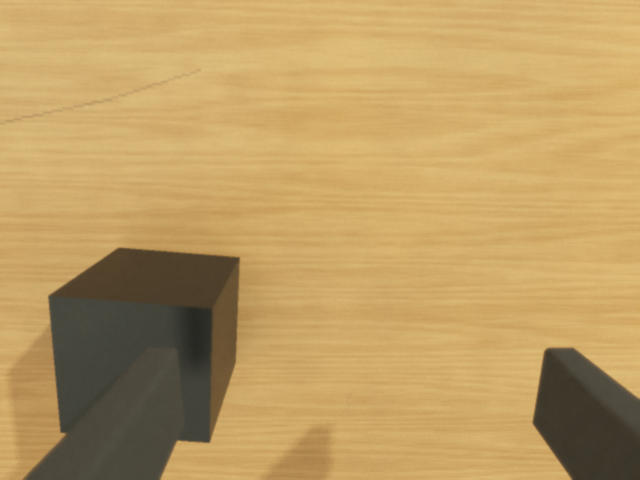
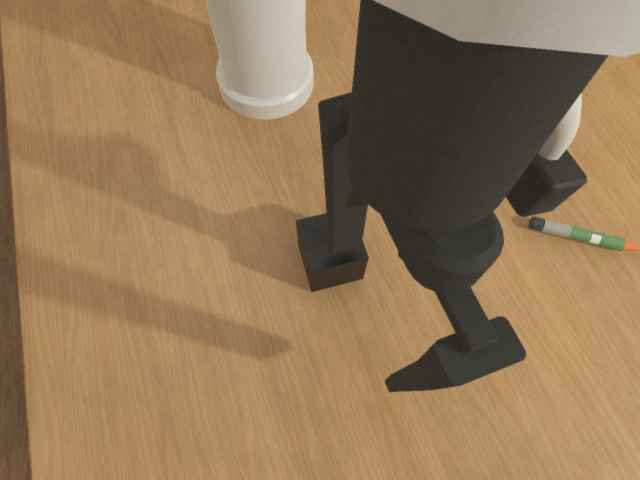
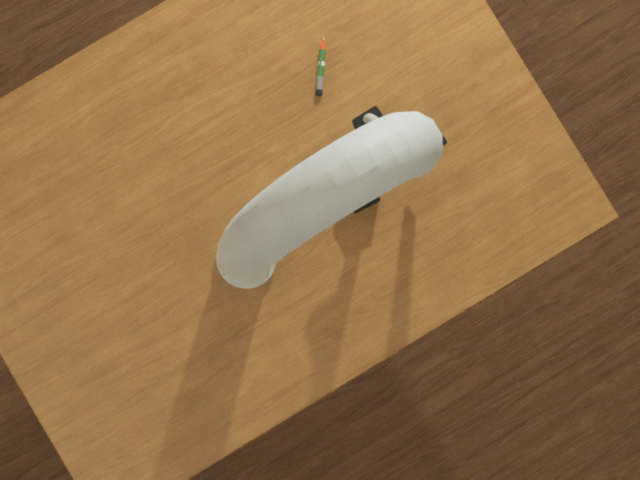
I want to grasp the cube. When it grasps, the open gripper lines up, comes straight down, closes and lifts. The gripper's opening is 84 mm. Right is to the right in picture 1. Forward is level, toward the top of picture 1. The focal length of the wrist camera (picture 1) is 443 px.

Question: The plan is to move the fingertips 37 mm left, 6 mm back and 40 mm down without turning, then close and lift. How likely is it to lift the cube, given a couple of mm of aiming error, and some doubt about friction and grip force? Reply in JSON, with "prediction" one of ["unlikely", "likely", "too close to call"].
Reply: {"prediction": "too close to call"}
